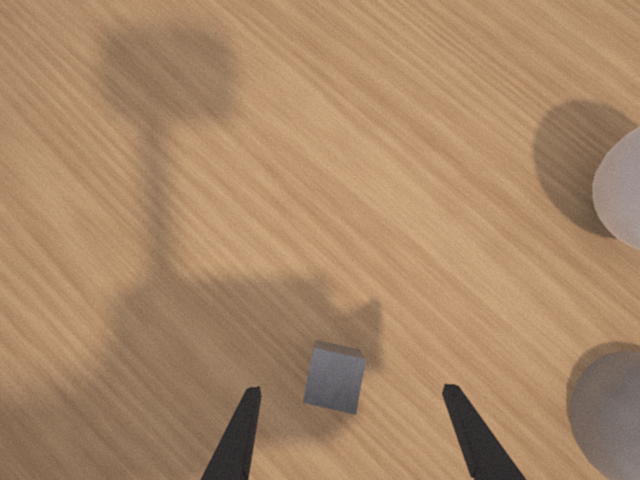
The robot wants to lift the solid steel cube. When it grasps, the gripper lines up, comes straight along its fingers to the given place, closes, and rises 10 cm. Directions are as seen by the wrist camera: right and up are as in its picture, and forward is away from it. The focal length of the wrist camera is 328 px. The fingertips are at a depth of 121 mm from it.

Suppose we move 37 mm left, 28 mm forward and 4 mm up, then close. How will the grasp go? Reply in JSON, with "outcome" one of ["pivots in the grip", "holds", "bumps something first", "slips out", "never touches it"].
{"outcome": "bumps something first"}
